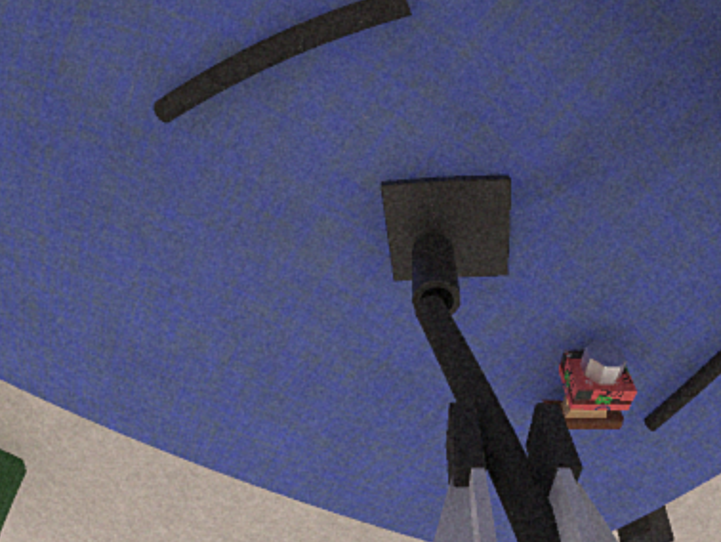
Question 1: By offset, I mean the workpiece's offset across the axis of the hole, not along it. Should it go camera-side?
Yes.
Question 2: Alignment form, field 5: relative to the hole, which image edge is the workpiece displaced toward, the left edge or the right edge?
Left edge
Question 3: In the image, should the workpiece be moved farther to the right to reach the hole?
Yes
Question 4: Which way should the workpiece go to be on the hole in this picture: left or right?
right
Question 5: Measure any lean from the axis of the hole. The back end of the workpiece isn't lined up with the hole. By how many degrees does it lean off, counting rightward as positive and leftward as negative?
+16°
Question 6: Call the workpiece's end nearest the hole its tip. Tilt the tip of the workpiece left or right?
Right
